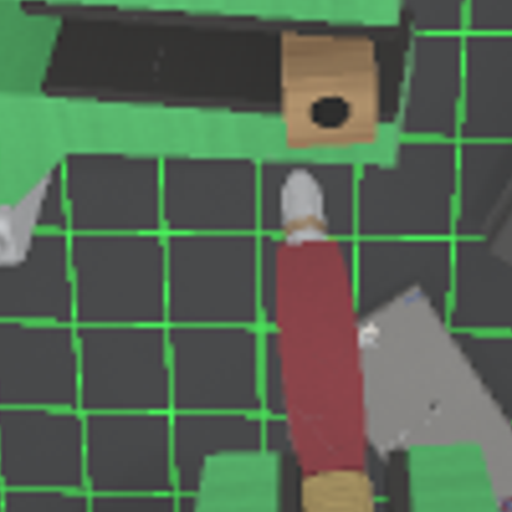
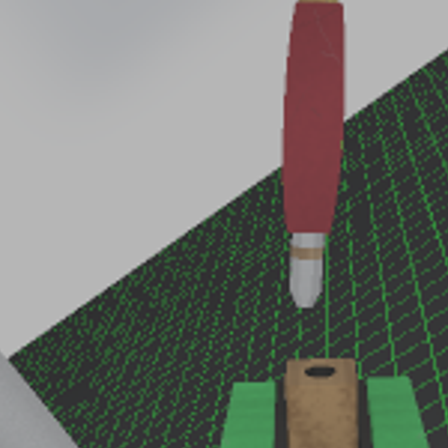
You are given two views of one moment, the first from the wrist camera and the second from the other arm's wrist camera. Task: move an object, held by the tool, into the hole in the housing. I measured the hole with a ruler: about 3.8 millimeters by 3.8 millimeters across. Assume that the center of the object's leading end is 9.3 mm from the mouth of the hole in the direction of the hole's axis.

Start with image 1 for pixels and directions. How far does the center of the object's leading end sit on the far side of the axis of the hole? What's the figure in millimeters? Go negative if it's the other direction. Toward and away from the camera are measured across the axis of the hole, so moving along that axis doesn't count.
-1.6
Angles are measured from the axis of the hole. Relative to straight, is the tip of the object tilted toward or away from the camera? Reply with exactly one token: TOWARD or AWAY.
TOWARD
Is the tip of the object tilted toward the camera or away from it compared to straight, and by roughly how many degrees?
Toward the camera, 5°
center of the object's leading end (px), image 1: (298, 177)
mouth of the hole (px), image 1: (330, 112)
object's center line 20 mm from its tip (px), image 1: (320, 369)
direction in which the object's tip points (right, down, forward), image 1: [-0.09, -0.91, 0.40]
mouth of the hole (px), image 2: (320, 371)
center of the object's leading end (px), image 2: (304, 306)
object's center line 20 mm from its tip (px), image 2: (313, 118)
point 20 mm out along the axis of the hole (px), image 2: (315, 204)
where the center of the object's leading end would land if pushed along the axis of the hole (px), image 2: (307, 382)
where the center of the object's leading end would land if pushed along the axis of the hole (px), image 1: (295, 101)
